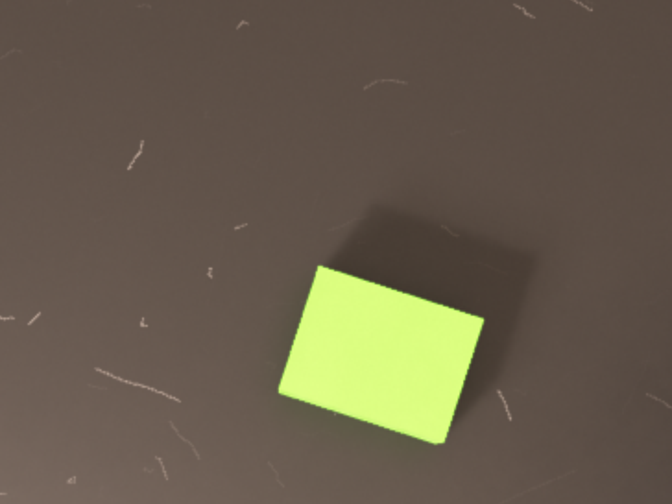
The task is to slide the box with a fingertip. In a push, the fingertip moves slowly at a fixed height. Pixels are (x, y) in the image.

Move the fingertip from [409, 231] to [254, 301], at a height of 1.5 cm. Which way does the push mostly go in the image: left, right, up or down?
left

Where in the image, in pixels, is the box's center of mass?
[378, 357]

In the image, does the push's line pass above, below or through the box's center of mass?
Above it

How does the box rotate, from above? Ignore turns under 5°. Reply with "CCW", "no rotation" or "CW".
CCW
